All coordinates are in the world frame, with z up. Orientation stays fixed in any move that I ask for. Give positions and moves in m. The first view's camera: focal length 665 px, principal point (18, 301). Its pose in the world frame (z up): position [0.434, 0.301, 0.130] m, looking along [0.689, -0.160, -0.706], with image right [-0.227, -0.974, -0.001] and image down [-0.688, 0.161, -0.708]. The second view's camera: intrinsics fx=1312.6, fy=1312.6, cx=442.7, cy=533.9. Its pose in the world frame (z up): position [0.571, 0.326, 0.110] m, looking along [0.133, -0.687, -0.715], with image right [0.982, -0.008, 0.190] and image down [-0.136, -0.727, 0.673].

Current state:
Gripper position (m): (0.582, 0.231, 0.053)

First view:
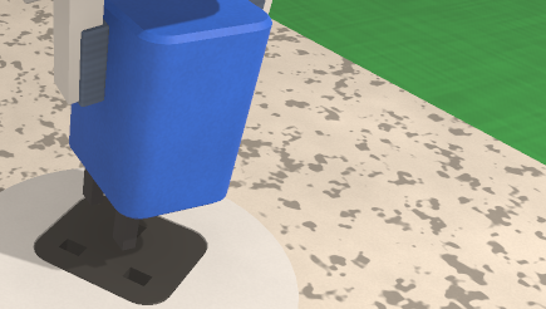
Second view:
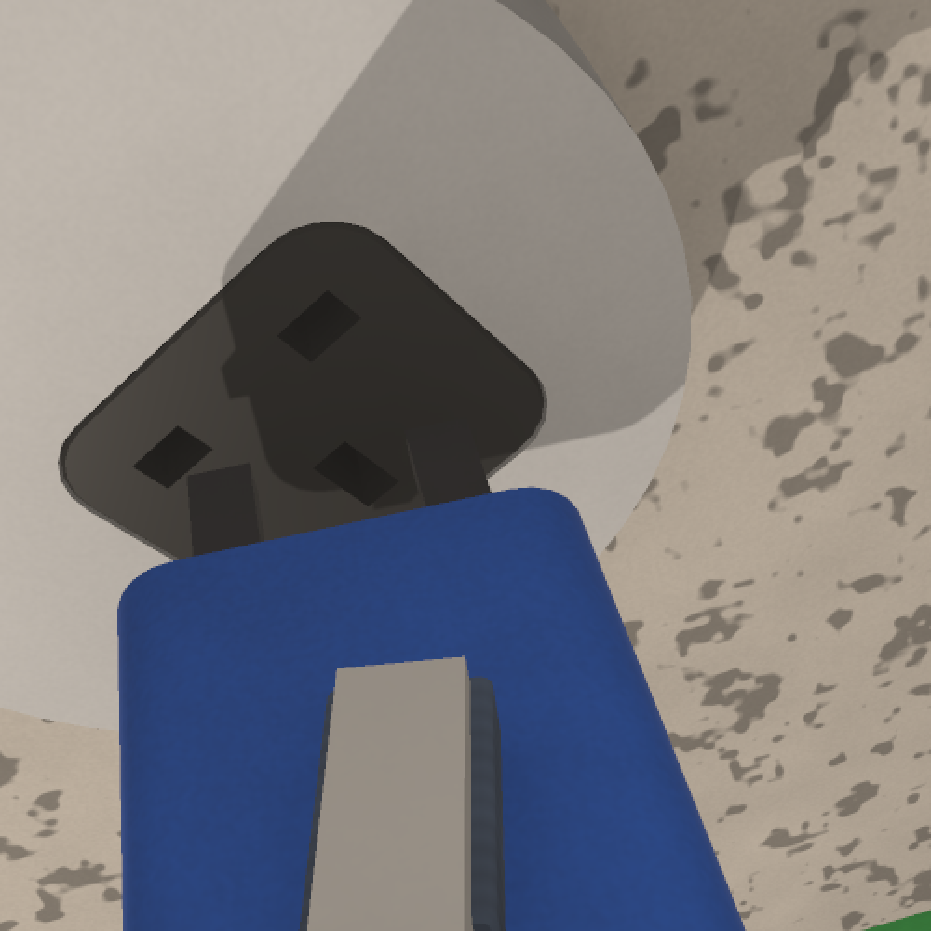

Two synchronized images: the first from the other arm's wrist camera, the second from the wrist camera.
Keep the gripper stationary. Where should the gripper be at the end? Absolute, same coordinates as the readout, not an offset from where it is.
(0.582, 0.231, 0.053)
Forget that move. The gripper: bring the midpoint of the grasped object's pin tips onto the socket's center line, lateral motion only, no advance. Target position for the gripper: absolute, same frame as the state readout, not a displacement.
(0.580, 0.236, 0.053)
